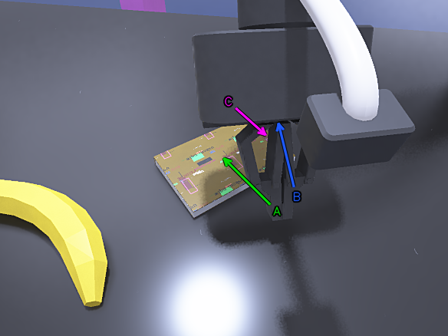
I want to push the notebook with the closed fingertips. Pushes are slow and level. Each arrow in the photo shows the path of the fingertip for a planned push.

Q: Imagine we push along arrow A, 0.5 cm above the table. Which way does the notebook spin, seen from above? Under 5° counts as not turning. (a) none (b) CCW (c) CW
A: a
